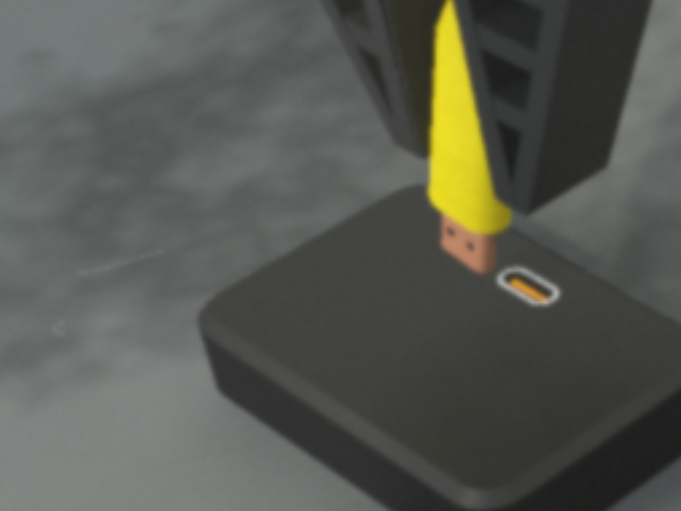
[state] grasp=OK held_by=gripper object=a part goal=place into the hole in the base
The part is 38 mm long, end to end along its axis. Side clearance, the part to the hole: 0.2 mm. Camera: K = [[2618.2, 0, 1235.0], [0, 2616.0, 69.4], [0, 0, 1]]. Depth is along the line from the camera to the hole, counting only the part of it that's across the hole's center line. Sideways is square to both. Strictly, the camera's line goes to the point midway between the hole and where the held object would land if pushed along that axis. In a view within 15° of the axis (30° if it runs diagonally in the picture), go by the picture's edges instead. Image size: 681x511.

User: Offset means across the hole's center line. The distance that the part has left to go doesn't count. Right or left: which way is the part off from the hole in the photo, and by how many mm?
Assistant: Left, 6.4 mm
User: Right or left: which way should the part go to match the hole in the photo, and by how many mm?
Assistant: Right, 6.4 mm
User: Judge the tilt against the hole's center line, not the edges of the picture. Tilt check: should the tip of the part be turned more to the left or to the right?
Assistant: right
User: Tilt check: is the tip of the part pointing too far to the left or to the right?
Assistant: left
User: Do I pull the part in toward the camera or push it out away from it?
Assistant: Push it out away from the camera, 3.0 mm.
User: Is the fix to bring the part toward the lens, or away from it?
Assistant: Away from the lens, 3.0 mm.
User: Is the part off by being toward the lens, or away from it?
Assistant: Toward the lens, 3.0 mm.
